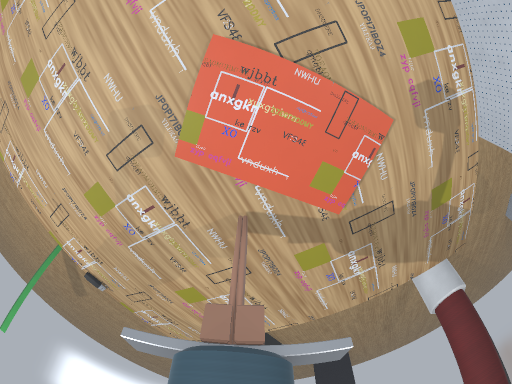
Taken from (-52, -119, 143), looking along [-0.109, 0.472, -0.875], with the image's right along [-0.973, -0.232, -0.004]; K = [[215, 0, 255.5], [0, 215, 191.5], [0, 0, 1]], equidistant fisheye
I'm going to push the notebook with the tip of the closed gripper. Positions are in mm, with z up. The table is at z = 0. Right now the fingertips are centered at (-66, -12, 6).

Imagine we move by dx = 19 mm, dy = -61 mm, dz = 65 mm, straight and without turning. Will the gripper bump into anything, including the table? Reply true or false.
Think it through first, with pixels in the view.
Path of the gripper's tip: (243, 226) to (219, 200)
Height above the table: 6 mm to 71 mm
Nothing is in the way.
Answer: false
